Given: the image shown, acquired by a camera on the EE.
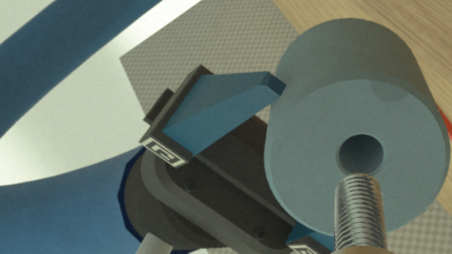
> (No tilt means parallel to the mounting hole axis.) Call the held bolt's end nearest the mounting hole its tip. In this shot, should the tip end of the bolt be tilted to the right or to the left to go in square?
It should be tilted to the left.
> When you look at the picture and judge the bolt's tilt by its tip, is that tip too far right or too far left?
The tip is too far right.
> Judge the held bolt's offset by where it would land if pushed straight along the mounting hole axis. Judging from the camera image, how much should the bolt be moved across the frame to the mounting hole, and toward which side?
2.1 mm toward the right
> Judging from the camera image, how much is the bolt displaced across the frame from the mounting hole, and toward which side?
2.1 mm toward the left
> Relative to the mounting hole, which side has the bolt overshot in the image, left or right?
Left
